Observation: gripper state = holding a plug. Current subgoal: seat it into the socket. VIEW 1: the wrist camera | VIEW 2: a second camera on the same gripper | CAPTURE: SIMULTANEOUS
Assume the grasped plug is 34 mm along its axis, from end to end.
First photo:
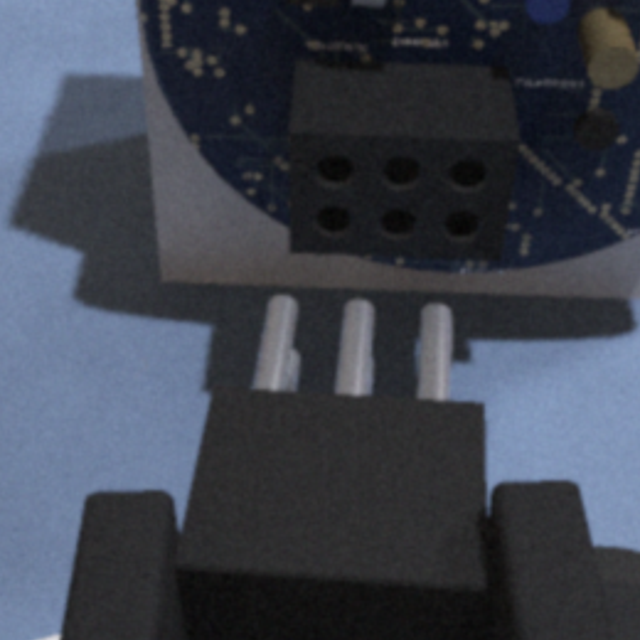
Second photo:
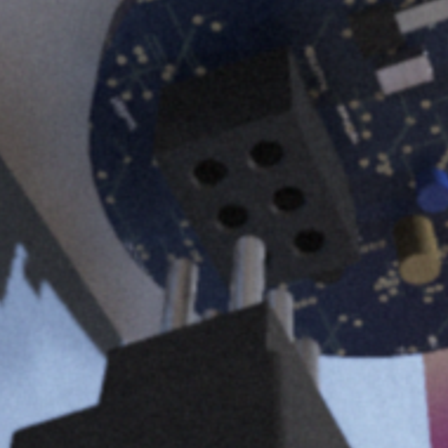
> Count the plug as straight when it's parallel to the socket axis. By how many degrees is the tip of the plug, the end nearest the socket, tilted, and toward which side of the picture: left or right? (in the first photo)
4° to the right
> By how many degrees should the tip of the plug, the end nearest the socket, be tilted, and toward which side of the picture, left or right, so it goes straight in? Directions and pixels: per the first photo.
4° to the left
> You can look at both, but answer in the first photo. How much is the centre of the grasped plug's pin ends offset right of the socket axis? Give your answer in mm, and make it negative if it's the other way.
-5
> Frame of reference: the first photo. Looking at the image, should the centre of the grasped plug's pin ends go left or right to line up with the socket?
Right
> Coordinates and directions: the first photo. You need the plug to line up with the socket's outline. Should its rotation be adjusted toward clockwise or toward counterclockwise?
It should be adjusted toward clockwise.
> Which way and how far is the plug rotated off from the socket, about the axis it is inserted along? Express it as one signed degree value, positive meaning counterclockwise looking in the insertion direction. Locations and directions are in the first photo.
+2°
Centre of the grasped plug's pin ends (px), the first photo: (359, 336)
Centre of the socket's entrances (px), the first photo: (399, 199)
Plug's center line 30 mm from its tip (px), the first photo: (334, 593)
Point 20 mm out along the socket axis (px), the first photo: (403, 316)
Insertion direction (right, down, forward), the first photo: [0.03, -0.62, 0.78]
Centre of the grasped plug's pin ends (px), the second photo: (245, 310)
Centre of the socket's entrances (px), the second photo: (260, 210)
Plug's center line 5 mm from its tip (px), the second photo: (243, 340)
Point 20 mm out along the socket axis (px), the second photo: (262, 318)
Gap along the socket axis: 23 mm
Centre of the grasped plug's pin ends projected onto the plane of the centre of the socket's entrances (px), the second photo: (245, 184)
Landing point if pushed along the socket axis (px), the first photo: (360, 199)
